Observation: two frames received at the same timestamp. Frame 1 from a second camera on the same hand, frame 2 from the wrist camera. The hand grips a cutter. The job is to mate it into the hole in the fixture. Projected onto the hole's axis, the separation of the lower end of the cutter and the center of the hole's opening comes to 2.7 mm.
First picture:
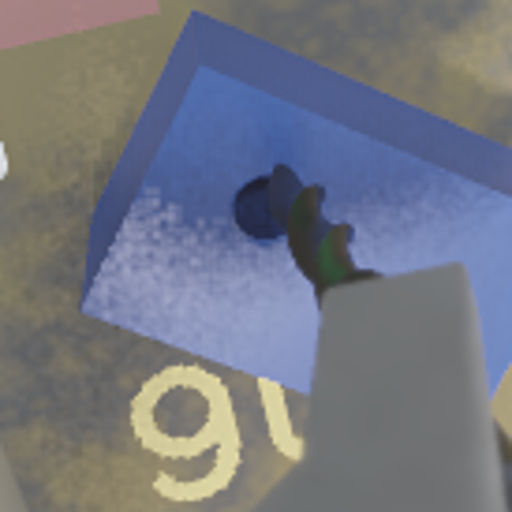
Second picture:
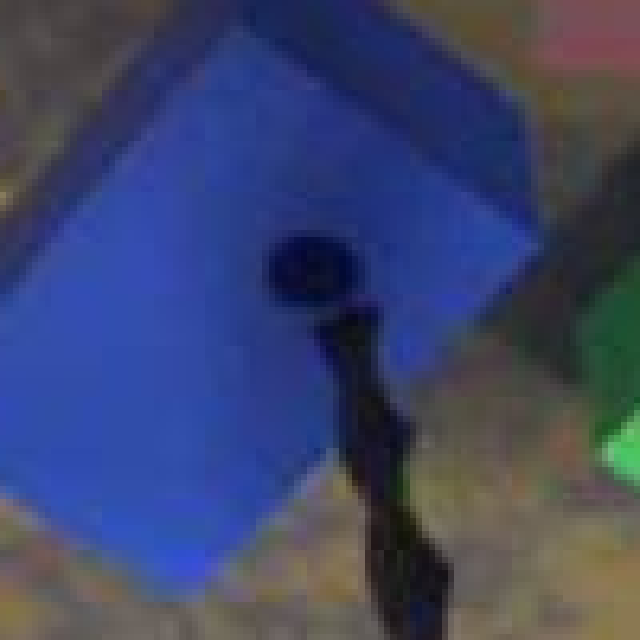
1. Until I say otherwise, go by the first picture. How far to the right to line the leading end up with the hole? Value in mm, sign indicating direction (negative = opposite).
-4
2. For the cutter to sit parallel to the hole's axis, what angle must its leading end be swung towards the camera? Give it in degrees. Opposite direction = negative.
9
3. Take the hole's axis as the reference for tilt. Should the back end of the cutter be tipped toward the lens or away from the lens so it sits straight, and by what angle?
Away from the lens, 9°
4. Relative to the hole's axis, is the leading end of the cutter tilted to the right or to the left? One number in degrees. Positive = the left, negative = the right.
4
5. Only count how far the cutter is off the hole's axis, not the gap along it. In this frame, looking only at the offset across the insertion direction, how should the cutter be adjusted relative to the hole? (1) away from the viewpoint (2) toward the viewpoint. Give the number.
1
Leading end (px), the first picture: (289, 187)
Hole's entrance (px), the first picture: (267, 210)
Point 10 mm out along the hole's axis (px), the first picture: (274, 243)
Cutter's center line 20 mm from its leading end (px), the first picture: (313, 227)
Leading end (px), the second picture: (347, 321)
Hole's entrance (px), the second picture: (312, 275)
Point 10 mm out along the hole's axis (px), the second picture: (309, 331)
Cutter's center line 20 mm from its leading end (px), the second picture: (379, 451)
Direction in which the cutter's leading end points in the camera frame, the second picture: [-0.21, -0.74, 0.64]
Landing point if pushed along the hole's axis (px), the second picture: (348, 306)
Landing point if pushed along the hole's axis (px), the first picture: (287, 179)
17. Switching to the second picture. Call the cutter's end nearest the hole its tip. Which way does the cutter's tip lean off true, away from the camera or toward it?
Toward
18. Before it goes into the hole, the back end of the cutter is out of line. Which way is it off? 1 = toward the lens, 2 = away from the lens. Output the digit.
2
